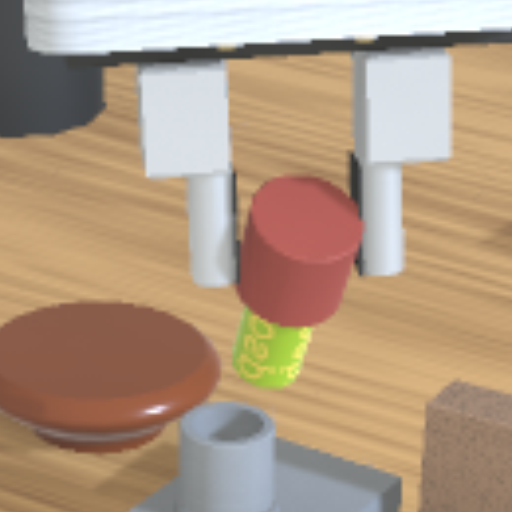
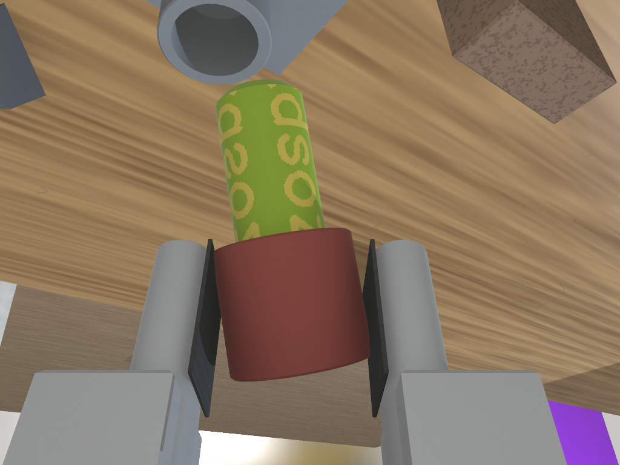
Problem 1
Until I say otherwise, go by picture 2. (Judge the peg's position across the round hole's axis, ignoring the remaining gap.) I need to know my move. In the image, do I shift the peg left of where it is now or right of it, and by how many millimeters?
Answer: Left of it, 10 mm
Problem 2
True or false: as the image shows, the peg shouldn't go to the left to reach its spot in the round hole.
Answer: False
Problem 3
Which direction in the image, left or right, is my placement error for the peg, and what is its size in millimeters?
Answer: Right, 10 mm
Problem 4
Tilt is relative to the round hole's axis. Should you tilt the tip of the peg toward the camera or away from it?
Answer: away
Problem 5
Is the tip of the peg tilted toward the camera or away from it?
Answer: toward
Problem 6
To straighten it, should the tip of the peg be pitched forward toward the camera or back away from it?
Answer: The tip should be pitched back away from the camera.
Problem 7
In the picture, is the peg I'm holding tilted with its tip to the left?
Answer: Yes
